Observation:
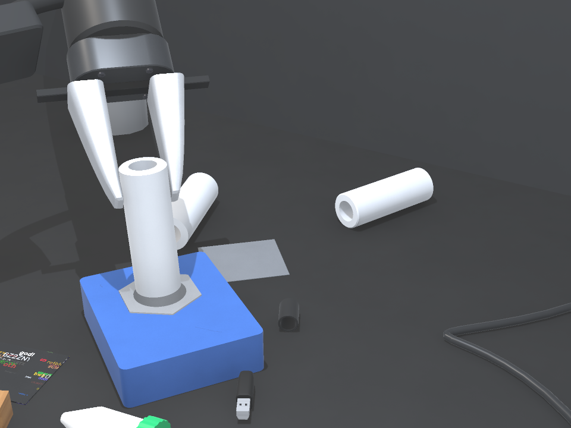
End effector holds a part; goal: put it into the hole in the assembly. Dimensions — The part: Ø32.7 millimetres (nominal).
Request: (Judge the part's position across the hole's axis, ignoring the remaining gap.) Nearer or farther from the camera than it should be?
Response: farther
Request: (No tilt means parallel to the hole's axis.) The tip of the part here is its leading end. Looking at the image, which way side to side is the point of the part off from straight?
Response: Right
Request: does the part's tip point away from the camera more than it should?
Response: no
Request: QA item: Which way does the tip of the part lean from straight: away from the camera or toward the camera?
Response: The tip leans 2° toward the camera.
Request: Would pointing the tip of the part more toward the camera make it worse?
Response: Yes
